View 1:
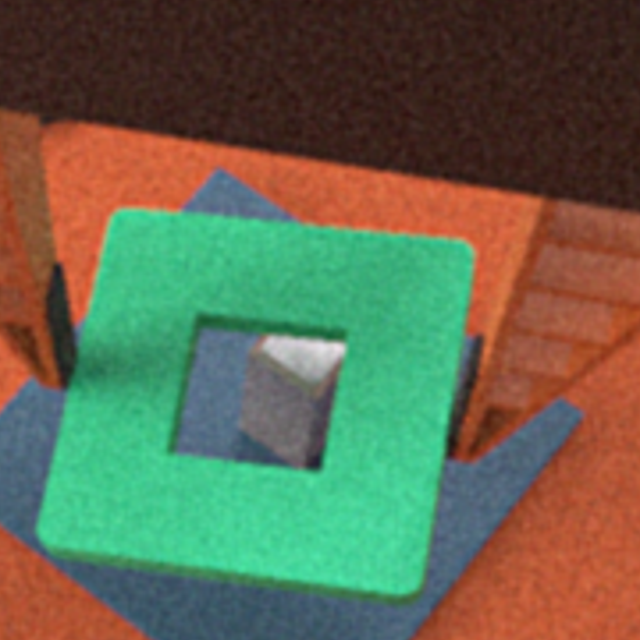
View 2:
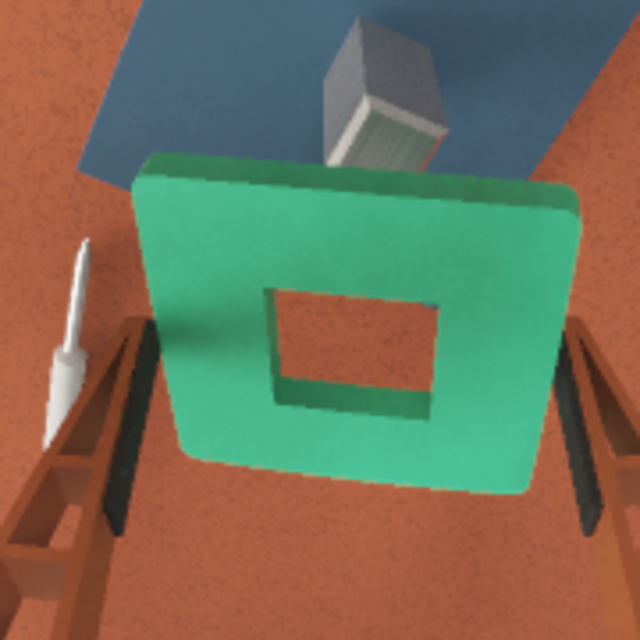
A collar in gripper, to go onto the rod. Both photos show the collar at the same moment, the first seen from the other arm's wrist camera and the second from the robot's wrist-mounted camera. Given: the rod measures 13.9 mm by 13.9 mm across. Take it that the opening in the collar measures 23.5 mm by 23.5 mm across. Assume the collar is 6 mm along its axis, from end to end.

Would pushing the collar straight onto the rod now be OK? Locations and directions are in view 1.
Not yet. Swing the collar's tail end 10° right and 2° farther from the camera, pivoting on its leading end. Roll it 27° clockwise, as seen from its tail end. Shift the collar 5.5 mm right and 19.8 mm farther from the camera. Then push it straight on.
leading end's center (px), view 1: [262, 406]
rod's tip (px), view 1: [308, 342]
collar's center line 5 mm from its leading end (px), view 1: [257, 393]
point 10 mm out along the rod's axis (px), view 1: [313, 315]
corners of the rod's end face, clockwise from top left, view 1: [301, 299], [356, 337], [315, 386], [260, 347]
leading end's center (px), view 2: [356, 330]
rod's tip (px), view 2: [386, 153]
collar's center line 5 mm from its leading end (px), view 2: [351, 354]
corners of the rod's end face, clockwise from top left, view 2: [370, 108], [438, 138], [402, 196], [336, 168]
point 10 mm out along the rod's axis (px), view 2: [391, 190]
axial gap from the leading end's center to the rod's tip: 16.3 mm
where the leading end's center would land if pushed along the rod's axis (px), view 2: [353, 262]
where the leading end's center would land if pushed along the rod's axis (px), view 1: [256, 447]
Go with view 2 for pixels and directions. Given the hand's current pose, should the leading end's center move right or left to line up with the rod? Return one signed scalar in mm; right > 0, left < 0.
6.4
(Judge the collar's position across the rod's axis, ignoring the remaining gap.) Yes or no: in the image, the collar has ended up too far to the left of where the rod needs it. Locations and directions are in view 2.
Yes
